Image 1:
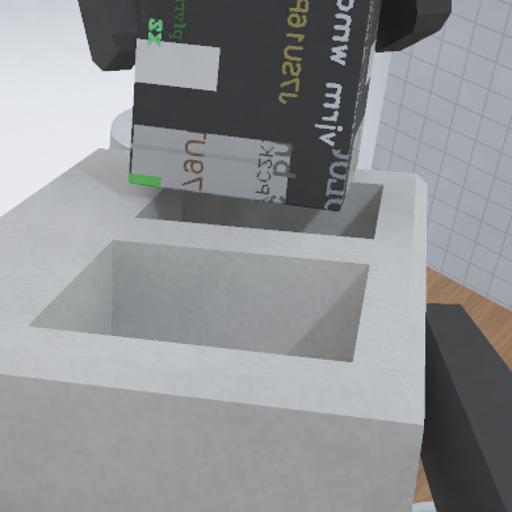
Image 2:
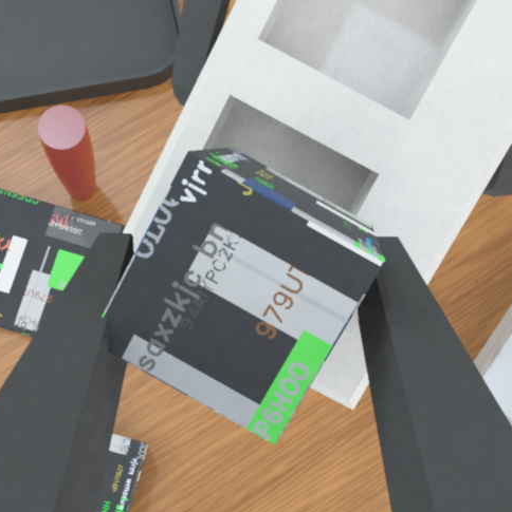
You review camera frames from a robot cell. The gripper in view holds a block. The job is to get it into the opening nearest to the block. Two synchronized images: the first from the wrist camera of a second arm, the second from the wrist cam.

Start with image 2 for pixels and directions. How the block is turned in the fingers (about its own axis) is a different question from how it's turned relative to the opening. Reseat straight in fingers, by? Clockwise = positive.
-28°

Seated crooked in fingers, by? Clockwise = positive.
+28°

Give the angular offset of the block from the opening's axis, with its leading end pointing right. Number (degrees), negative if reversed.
2

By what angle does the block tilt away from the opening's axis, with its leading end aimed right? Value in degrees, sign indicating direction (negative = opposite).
2

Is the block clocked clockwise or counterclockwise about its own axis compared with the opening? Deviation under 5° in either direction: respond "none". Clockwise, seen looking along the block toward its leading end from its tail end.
none

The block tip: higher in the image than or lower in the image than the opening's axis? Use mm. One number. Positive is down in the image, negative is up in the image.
8.0

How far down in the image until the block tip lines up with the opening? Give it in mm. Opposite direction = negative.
-8.0

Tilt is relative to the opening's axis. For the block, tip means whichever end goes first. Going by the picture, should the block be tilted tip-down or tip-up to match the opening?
tip-up

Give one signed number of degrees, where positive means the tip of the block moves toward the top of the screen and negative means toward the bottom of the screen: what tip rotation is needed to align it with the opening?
2
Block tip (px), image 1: (250, 174)
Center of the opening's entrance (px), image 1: (268, 199)
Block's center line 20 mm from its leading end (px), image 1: (266, 26)
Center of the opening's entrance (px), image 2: (265, 209)
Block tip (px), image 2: (264, 254)
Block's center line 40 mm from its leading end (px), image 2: (238, 293)
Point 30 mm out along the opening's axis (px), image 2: (255, 231)
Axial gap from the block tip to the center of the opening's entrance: 1.7 mm
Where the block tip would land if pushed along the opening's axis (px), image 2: (264, 253)
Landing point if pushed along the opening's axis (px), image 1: (249, 185)

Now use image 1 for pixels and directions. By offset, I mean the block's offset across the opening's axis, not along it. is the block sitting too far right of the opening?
no

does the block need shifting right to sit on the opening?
yes
